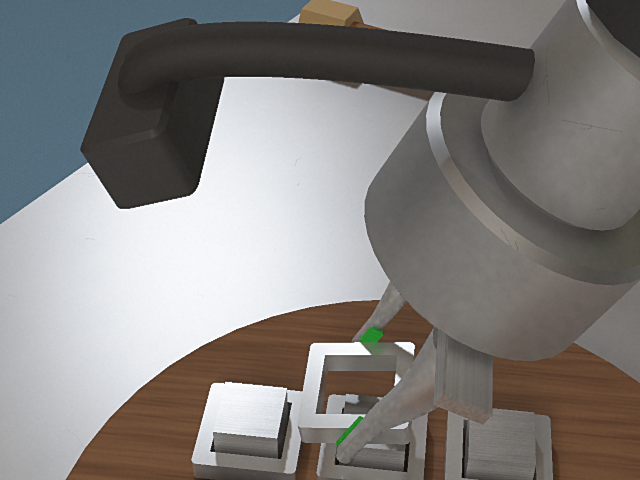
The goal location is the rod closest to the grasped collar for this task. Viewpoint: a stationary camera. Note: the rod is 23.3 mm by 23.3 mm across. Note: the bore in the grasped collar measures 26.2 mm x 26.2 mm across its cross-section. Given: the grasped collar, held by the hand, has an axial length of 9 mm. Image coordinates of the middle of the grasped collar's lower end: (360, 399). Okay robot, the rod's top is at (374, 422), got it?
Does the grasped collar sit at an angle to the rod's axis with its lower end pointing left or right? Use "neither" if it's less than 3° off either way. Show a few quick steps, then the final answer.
Lower end at (360, 399)
10 mm back along its center line: (356, 381)
If it were straight, that would be at (360, 381)
The difference has a component of 4.1 px left
At about 2.88 px/mm, that's 4.1 / 2.88 = 1.4 mm
Its tail end leans asin(1.4 / 10) = 8° that way, so its lower end points right
=> right

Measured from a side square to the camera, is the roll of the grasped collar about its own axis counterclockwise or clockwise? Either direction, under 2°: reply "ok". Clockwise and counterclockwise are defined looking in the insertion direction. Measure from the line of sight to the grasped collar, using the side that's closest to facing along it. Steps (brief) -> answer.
Across its lower end, its midline runs from (307, 399) to (413, 400)
Square to the camera, that would run from (307, 410) to (412, 389)
So it's rolled about 14° clockwise
=> clockwise
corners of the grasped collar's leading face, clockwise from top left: (314, 358), (416, 358), (410, 444), (300, 443)
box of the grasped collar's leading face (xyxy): [300, 358, 416, 444]
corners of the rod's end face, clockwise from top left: (346, 393), (409, 400), (404, 451), (339, 444)
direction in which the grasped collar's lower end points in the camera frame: [0.15, 0.73, 0.67]
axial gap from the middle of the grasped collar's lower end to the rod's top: 10.8 mm
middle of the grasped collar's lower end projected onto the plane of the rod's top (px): (359, 419)
